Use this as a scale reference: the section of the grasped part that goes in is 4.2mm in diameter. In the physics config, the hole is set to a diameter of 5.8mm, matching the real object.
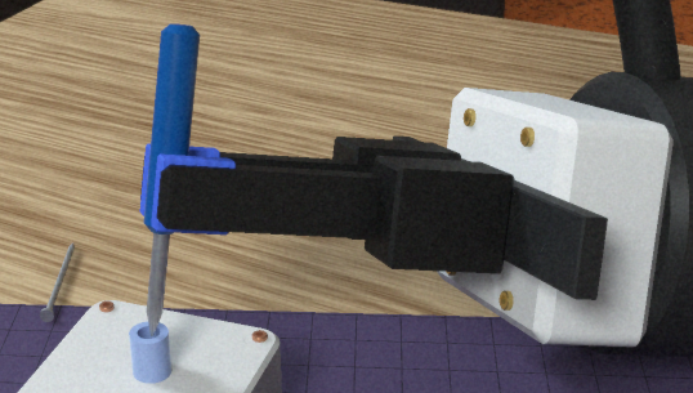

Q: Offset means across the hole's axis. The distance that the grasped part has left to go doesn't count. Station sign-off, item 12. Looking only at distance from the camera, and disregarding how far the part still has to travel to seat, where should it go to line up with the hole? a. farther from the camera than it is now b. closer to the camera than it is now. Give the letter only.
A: a
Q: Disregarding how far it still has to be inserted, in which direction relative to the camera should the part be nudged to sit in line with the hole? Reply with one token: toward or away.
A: away
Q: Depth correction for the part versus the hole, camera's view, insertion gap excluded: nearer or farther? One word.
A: farther
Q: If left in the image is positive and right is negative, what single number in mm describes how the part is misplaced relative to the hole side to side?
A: -0.8 mm
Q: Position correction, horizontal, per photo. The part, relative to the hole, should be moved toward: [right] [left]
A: Left
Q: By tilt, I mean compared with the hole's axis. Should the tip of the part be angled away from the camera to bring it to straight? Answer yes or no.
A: yes
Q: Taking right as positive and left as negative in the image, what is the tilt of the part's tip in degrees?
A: -10°
